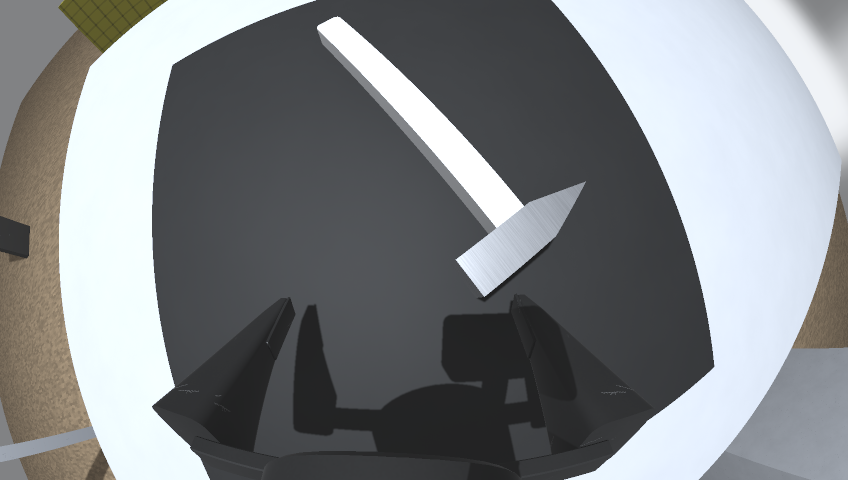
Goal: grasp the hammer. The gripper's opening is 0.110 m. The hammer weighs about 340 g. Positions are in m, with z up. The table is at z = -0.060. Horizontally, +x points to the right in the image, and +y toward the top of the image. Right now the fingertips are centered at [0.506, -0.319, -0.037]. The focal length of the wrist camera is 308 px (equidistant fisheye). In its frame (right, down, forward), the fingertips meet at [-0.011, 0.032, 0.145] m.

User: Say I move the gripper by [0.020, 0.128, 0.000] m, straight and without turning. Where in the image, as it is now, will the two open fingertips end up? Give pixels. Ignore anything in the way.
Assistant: [348, 90] and [524, 90]

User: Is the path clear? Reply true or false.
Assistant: false
